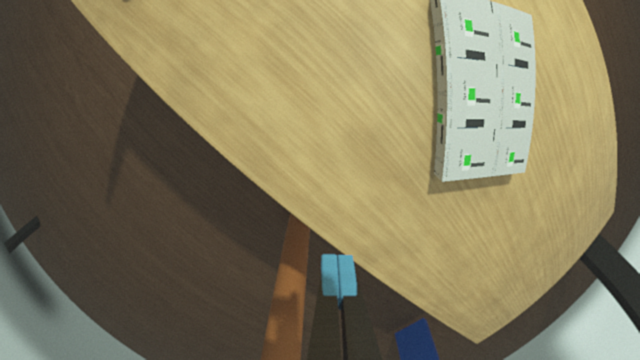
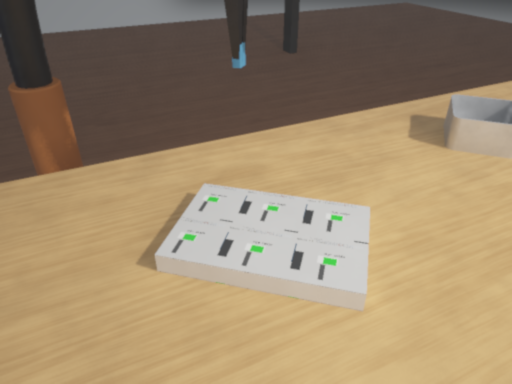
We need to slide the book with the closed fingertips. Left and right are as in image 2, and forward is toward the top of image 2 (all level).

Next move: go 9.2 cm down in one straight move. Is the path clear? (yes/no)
yes
